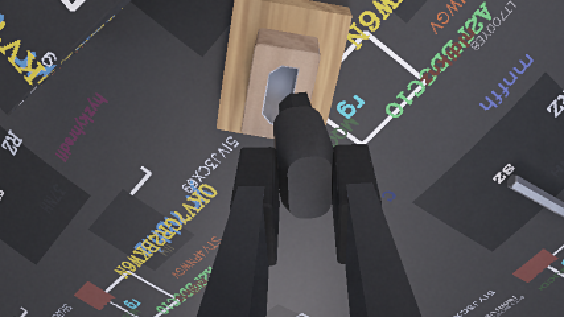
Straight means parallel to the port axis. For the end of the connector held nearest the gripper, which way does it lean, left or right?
right
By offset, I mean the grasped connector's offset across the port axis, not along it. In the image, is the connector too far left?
No
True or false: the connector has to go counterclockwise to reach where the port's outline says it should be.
False.
